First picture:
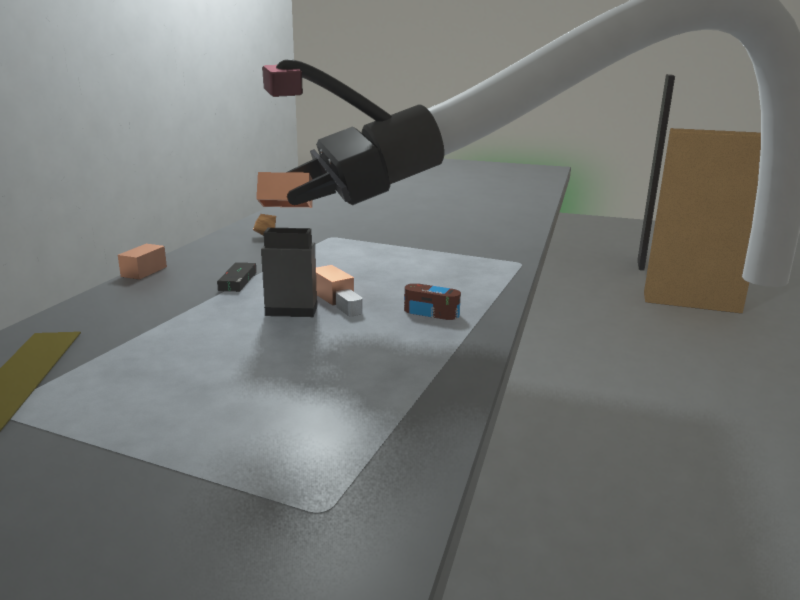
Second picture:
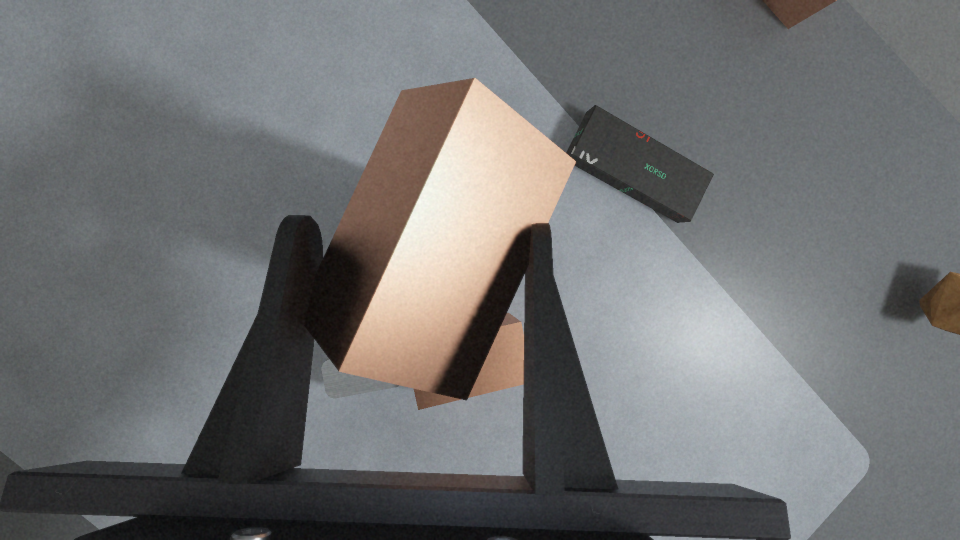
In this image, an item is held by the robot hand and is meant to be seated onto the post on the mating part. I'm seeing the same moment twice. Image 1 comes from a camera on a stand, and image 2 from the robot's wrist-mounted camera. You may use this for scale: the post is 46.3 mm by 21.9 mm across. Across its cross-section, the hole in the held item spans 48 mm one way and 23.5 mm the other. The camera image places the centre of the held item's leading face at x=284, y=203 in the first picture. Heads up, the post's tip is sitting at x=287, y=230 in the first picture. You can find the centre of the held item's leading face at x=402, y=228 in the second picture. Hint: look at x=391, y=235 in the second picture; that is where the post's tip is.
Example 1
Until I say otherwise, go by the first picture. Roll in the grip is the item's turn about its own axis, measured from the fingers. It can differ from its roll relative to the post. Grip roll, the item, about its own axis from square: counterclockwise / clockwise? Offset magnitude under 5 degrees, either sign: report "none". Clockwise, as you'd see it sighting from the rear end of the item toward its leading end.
Clockwise

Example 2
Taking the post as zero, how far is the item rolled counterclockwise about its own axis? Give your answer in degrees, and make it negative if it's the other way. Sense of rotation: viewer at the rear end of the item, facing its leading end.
-1

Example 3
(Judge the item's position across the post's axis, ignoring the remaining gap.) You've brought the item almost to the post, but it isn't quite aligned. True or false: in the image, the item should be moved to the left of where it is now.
False

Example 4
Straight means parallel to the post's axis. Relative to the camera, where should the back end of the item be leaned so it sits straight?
Toward the camera

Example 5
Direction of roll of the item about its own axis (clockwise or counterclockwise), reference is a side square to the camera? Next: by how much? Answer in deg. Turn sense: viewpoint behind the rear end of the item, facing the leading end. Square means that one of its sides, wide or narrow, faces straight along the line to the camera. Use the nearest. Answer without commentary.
Clockwise, 12 degrees

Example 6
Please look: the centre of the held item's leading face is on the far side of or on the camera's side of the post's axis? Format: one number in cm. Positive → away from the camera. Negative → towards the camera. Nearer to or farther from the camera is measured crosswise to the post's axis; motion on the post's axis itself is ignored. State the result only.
+0.38

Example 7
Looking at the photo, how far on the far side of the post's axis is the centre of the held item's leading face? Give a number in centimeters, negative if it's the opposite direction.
+0.38
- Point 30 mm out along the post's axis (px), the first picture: x=286, y=202
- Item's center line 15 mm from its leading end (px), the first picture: x=285, y=189
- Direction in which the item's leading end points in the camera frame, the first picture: [-0.02, 0.99, -0.15]
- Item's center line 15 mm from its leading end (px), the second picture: x=434, y=240
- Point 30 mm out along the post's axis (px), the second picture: x=384, y=231
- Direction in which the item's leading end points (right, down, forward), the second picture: [-0.56, -0.24, 0.79]
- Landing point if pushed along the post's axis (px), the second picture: x=406, y=232
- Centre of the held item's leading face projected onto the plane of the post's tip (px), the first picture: x=286, y=229
